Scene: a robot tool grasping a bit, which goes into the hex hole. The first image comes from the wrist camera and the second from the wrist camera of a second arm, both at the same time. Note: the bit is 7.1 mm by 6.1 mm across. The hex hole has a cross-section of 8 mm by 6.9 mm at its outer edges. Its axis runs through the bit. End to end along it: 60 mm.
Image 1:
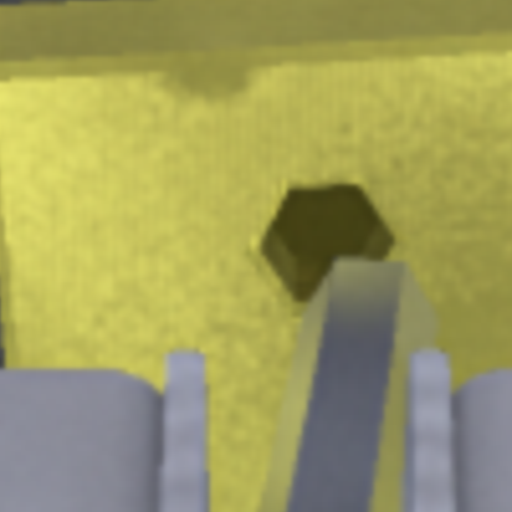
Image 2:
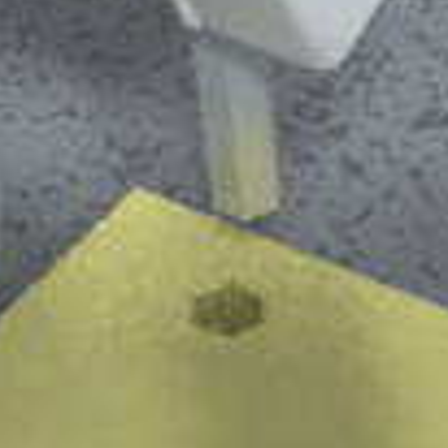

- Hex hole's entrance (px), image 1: (327, 247)
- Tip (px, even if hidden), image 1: (370, 312)
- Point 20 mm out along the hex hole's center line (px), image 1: (334, 373)
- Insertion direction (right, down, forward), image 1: [0.00, -0.42, 0.91]
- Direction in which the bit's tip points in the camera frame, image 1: [0.09, -0.43, 0.90]
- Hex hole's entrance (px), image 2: (227, 305)
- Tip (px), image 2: (248, 201)
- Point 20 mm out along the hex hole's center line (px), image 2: (223, 149)
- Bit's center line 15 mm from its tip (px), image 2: (232, 72)
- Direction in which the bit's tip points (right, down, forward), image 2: [0.10, 0.82, 0.56]
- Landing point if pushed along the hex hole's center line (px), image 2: (250, 307)
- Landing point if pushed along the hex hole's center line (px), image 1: (362, 230)

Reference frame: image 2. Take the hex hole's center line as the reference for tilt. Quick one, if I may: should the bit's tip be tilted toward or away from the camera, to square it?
Away

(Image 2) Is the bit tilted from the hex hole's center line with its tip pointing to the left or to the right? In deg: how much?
Right, 5°

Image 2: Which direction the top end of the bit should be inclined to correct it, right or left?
It should be inclined to the right.

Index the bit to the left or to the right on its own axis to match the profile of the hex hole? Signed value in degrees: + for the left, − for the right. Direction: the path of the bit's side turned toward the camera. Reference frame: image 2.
-3
